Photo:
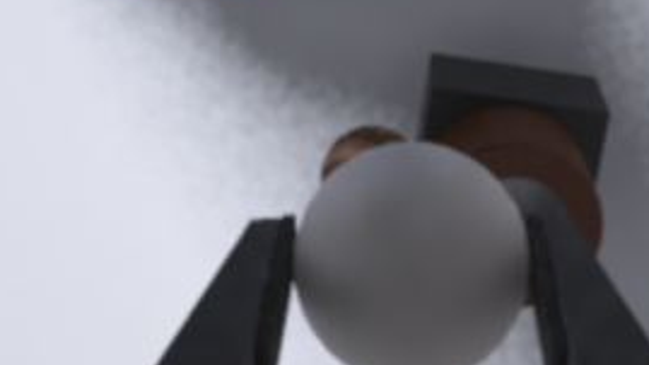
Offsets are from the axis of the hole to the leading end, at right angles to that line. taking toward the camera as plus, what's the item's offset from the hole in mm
+13.8 mm

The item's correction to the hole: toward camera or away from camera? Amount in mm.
Away from camera, 13.8 mm.

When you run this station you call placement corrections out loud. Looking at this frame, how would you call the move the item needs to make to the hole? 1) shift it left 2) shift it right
2

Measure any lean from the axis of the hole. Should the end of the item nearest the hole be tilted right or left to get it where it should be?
right

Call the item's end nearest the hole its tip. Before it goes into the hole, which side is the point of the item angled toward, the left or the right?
It's angled toward the left.
